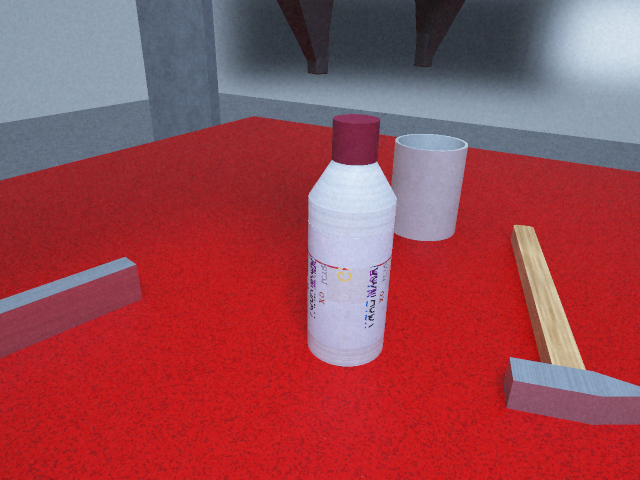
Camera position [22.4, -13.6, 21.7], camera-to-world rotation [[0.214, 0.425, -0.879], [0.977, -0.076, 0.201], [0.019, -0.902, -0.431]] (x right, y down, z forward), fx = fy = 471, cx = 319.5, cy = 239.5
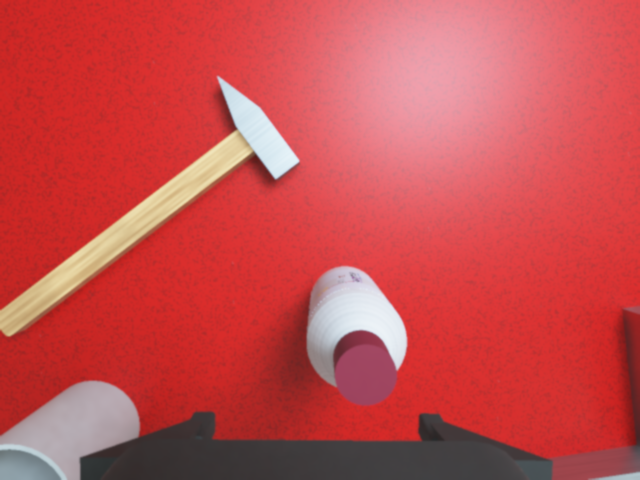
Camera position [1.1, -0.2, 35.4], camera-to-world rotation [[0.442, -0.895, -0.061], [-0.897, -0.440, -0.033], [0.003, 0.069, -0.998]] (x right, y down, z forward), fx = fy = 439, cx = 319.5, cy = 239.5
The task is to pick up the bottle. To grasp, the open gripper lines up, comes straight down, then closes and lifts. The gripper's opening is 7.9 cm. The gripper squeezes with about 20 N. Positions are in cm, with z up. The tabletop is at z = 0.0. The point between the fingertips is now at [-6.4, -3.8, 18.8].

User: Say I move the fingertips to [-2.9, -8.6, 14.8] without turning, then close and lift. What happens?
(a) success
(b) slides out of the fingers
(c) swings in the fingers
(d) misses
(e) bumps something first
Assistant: e

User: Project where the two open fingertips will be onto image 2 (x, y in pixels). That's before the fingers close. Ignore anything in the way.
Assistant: [355, 362] and [520, 363]

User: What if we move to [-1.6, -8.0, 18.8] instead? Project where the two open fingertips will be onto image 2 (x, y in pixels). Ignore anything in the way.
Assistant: [366, 362] and [569, 364]

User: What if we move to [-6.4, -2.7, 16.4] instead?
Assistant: [205, 385] and [382, 386]
